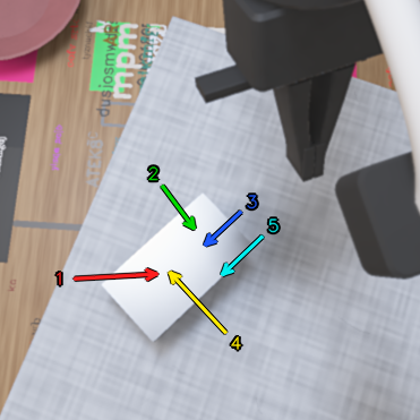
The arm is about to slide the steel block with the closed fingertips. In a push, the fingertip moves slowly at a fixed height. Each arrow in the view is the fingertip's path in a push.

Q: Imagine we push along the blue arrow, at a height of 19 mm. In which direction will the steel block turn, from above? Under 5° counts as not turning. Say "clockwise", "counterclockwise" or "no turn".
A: no turn
